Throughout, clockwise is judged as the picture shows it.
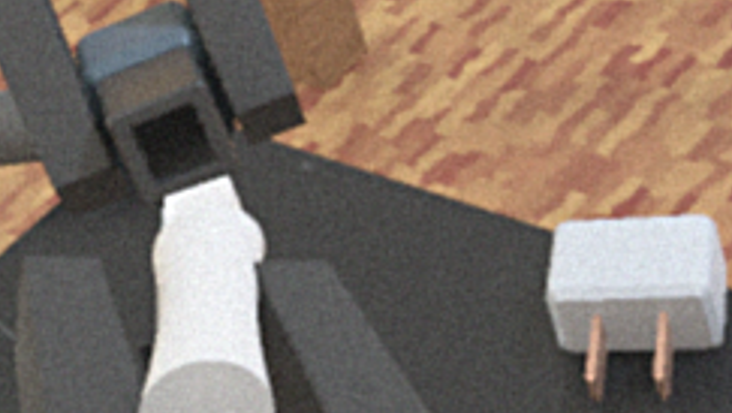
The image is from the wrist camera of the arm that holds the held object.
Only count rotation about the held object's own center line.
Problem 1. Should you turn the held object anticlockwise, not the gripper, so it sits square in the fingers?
no
